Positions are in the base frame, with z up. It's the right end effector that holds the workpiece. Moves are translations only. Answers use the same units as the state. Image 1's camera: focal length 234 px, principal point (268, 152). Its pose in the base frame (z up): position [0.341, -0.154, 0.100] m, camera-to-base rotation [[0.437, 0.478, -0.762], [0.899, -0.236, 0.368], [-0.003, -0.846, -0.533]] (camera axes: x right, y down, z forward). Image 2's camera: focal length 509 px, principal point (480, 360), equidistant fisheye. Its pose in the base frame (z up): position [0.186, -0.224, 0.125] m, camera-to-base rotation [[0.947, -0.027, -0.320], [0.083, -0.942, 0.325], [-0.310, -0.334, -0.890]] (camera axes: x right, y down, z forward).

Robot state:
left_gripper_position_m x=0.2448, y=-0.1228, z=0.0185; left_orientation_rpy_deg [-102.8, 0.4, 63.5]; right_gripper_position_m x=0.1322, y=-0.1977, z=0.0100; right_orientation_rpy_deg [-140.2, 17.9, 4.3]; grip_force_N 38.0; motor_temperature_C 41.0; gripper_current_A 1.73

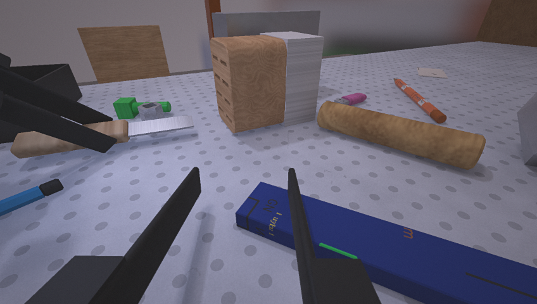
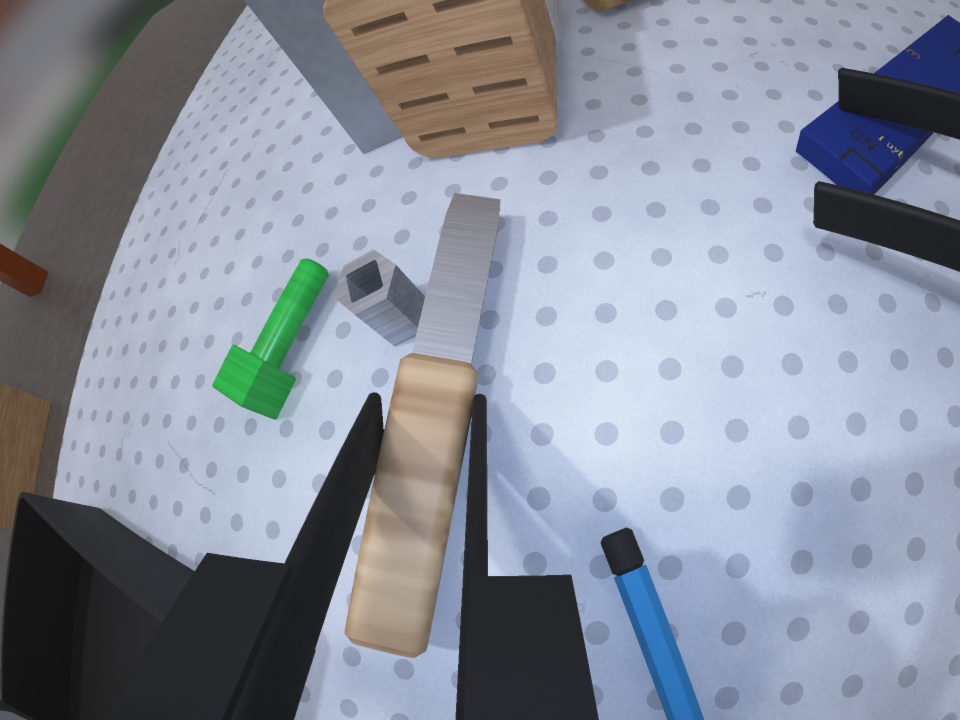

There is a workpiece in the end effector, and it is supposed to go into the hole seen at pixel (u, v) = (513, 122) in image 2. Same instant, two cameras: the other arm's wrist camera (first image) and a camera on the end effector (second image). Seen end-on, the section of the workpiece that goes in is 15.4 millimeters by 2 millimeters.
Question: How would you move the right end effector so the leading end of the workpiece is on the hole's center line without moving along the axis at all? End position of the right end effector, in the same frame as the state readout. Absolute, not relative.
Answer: x=0.1418, y=-0.1977, z=0.0097
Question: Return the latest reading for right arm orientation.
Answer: [-140.2, 17.9, 4.3]
